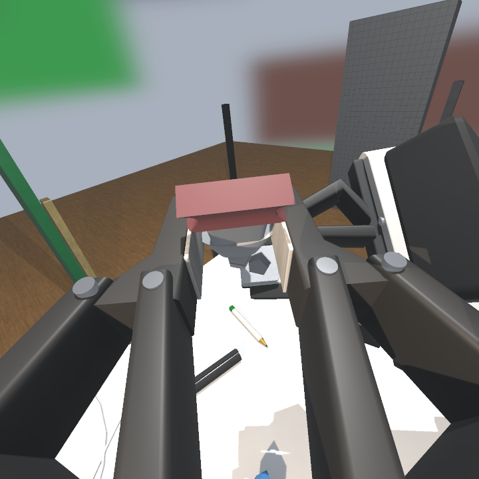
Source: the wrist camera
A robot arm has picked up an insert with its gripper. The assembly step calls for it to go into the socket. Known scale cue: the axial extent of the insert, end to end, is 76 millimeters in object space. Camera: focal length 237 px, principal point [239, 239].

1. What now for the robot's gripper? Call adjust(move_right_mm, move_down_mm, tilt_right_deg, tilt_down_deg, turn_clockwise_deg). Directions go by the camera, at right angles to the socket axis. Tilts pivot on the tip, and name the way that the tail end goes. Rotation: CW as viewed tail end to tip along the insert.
adjust(11.0, 1.2, 0, 0, 2)
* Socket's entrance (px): [258, 263]
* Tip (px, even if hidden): [239, 259]
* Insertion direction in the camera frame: [0.02, 0.29, 0.96]
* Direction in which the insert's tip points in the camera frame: [0.02, 0.29, 0.96]
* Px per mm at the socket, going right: 1.7
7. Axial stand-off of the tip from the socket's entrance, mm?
Hard to tell from nearly end-on: probably 3 to 18 mm. A side view would settle it.
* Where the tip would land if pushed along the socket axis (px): [239, 261]
